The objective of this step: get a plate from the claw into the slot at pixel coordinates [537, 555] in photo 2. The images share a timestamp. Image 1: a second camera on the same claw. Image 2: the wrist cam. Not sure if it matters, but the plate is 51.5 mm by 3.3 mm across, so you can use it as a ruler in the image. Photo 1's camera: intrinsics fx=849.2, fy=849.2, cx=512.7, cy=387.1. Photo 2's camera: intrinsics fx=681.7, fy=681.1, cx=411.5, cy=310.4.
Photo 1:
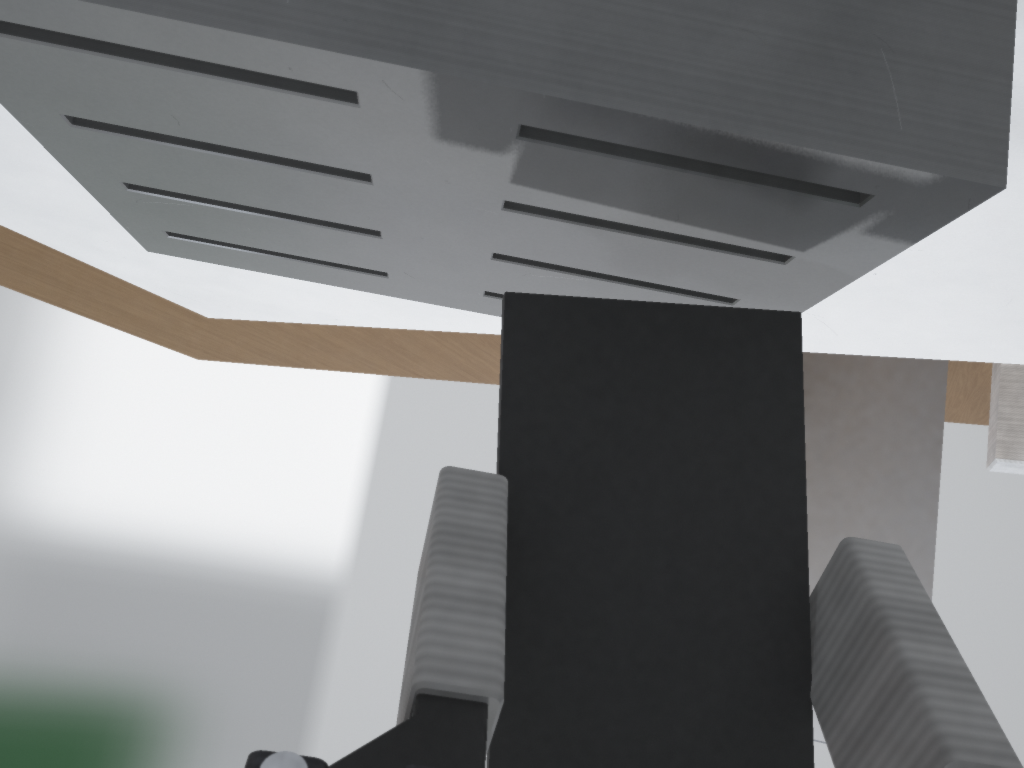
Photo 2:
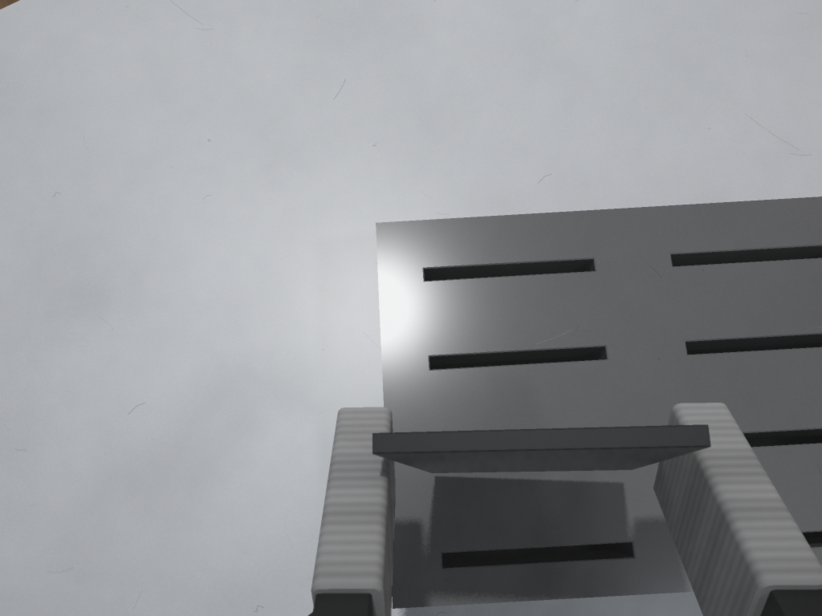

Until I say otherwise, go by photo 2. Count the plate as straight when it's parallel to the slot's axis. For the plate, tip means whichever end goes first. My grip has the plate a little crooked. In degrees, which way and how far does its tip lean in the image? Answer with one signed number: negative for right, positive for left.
-7.7°

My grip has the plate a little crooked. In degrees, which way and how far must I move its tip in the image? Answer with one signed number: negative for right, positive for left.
7.7°

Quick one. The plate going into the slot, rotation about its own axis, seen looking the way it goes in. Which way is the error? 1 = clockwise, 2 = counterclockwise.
1

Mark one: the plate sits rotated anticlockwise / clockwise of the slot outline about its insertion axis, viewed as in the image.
clockwise

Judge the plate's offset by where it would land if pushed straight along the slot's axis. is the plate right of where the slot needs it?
no

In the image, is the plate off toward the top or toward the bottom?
Top

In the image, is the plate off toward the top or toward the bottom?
Top
